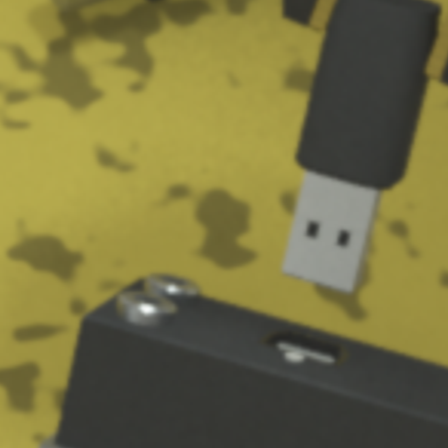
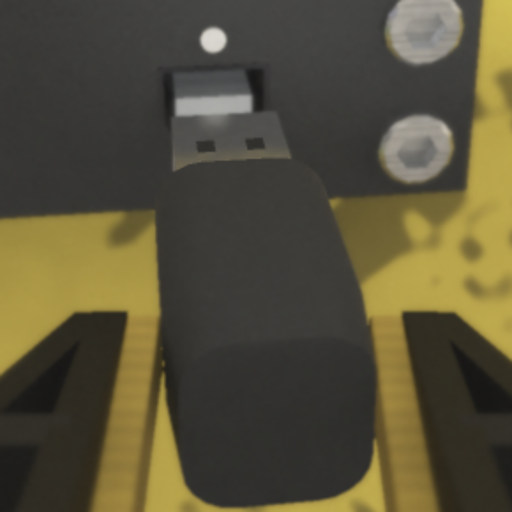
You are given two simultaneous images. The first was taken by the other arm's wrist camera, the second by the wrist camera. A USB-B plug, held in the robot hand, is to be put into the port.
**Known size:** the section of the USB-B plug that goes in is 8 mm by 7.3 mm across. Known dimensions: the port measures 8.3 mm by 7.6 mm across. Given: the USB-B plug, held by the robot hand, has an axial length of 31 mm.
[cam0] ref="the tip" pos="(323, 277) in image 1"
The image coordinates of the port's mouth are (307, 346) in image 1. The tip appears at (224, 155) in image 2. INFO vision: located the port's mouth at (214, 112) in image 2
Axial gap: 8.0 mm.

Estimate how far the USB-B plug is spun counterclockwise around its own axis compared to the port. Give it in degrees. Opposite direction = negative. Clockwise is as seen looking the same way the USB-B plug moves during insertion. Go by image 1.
0
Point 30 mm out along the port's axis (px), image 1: (372, 82)
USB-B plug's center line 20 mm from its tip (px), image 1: (366, 100)
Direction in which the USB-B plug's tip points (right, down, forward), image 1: [-0.22, 0.91, 0.34]
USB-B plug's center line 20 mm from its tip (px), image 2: (253, 301)
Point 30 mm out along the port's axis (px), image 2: (256, 322)
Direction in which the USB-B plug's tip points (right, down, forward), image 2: [-0.12, -0.42, 0.90]
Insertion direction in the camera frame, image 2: [-0.12, -0.42, 0.90]
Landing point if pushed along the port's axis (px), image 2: (215, 112)
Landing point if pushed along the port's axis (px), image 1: (306, 346)
